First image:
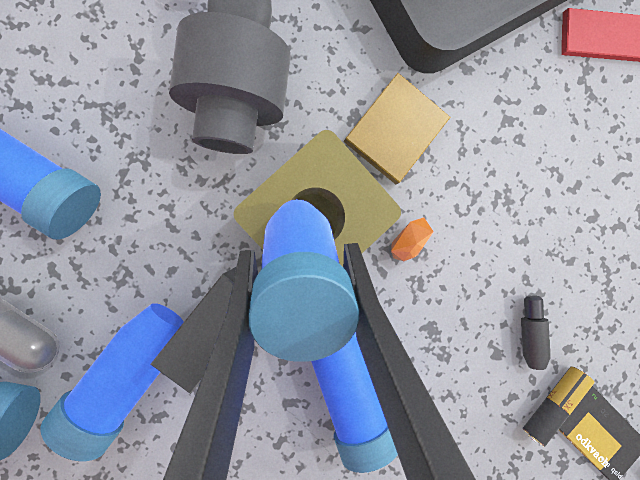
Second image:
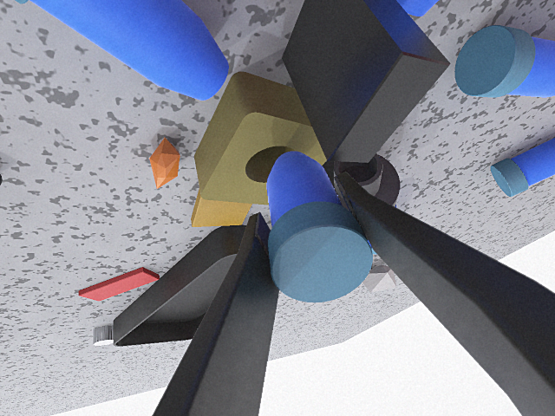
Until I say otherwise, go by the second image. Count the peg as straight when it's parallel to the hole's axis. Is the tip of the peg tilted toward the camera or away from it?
away

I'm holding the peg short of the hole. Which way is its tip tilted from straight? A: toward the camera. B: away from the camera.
B

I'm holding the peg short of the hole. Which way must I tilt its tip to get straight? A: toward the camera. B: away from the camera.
A

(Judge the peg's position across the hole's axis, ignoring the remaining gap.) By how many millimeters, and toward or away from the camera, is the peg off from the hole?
2 mm toward the camera.

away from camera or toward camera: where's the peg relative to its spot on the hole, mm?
toward camera, 2 mm

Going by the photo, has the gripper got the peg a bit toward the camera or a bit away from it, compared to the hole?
A bit toward the camera, 2 mm.

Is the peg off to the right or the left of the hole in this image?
The right

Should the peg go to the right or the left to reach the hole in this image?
The left

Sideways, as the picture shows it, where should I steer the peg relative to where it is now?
Further left

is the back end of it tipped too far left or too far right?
left
